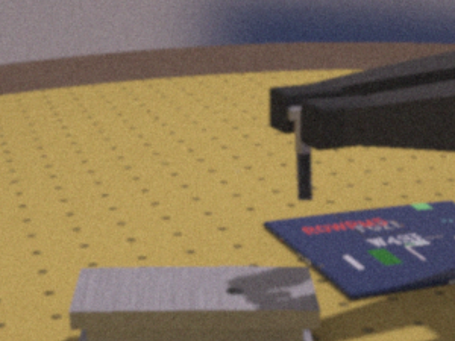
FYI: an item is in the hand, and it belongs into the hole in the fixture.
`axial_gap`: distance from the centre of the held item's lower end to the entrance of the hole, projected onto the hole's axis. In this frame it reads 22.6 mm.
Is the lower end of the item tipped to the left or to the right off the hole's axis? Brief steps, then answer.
Lower end at (305, 199)
10 mm back along its center line: (303, 158)
If it were straight, that would be at (306, 159)
The difference has a component of 2.8 px to the left
At about 4.24 px/mm, that's 2.8 / 4.24 = 0.7 mm
Its tail end leans asin(0.7 / 10) = 4° that way, so its lower end points to the right
Final answer: Right
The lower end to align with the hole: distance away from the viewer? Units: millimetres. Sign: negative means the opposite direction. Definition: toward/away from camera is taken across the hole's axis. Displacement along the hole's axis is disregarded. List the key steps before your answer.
Lower end at (305, 199), hole at (234, 291)
Gap along the axis ≈ 22.6 mm
Pushed straight in, it lands at (301, 283)
Its miss has a component of 10.3 px away from the viewer
Scale that way ≈ 1.74 px/mm
Offset = 10.3 / 1.74 = 5.9 mm
Final answer: -5.9
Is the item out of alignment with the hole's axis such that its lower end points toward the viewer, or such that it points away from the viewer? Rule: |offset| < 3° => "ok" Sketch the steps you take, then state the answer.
Lower end at (305, 199)
10 mm back along its center line: (303, 158)
If it were straight, that would be at (306, 159)
The difference has a component of 1.7 px away from the viewer
At about 1.23 px/mm, that's 1.7 / 1.23 = 1.4 mm
Its tail end leans asin(1.4 / 10) = 8° that way, so its lower end points toward the viewer
Final answer: Toward
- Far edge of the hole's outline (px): (235, 287)
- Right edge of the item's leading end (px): (313, 199)
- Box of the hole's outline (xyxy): [225, 287, 243, 294]
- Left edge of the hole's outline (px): (225, 290)
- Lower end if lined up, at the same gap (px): (235, 205)
